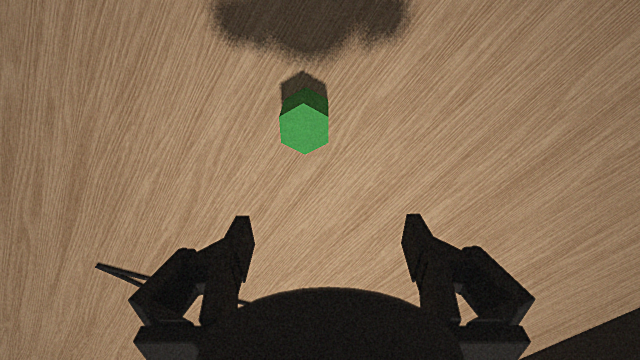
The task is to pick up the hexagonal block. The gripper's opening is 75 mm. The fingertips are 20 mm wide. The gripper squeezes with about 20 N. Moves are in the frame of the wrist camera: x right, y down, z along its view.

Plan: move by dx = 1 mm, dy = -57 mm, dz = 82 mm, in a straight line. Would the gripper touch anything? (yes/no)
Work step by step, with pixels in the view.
Path of the gripper's tip: [327, 229] to [326, 138]
Height above the table: 161 mm to 62 mm
Nothing is in the way.
Answer: no

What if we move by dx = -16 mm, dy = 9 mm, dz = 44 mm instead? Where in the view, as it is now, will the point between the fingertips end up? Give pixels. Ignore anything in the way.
[300, 232]

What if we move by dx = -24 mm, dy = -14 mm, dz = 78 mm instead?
[293, 193]
